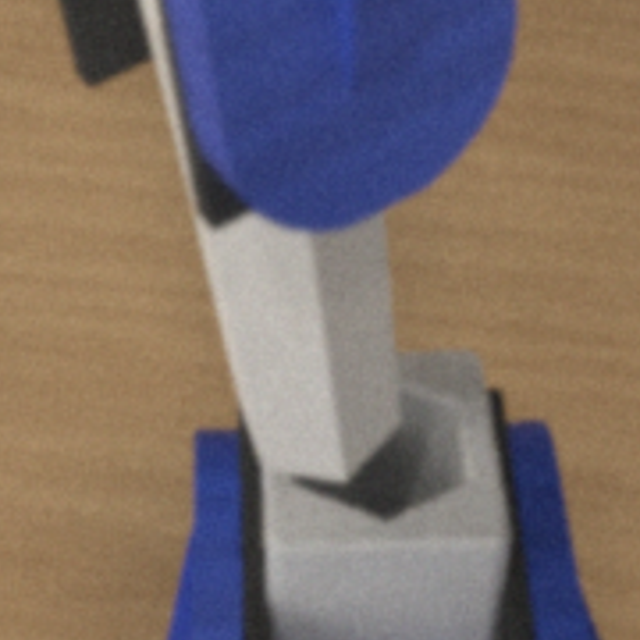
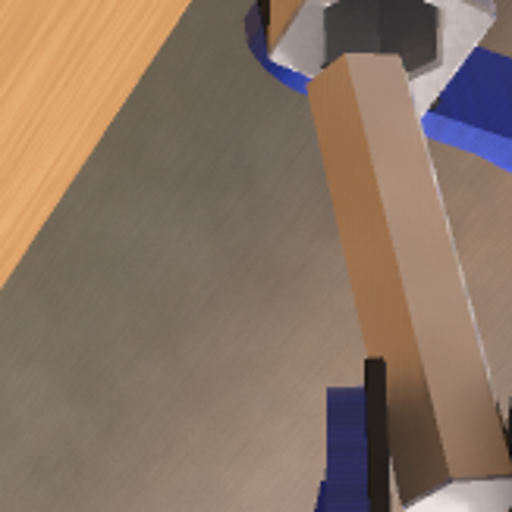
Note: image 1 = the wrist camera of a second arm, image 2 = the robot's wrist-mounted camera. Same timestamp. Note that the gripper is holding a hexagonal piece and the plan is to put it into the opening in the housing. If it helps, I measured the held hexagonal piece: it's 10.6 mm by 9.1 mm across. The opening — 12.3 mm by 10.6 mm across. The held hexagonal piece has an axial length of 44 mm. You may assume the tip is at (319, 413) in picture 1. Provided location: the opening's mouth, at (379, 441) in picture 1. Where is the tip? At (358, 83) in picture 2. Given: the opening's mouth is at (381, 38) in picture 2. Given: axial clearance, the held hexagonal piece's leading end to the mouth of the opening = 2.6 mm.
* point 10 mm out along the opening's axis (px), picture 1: (385, 332)
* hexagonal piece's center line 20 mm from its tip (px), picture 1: (292, 245)
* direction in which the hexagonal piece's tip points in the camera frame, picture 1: [0.10, 0.53, 0.84]
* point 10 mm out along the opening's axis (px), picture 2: (383, 104)
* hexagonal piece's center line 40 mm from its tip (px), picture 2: (454, 462)
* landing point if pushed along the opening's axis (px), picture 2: (358, 66)
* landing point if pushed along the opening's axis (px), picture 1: (318, 440)
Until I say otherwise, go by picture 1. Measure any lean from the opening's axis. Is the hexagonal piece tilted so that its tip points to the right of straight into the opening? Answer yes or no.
yes
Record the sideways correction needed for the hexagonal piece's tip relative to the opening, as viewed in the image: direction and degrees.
Left, 4°
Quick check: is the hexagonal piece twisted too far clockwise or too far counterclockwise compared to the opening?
counterclockwise
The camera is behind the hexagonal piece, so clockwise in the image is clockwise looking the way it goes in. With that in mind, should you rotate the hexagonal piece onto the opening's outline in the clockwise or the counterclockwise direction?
Rotate it in the clockwise direction.
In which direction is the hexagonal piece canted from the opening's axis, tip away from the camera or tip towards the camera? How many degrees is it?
away, 16°
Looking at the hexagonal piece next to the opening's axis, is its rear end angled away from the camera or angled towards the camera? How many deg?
towards, 16°
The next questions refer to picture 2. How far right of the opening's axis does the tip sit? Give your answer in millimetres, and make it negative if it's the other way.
-2
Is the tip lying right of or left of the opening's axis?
left
